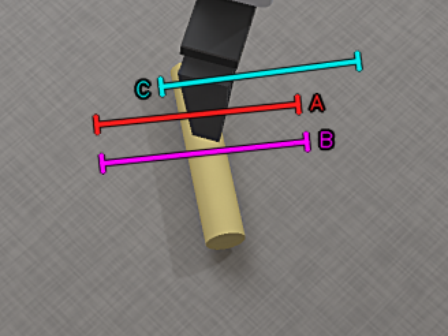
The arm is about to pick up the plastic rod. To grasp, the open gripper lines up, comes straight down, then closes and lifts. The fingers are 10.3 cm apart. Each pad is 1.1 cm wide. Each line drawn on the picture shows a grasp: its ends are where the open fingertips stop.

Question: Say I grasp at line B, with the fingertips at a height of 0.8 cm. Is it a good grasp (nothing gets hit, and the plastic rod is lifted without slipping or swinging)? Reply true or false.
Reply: true
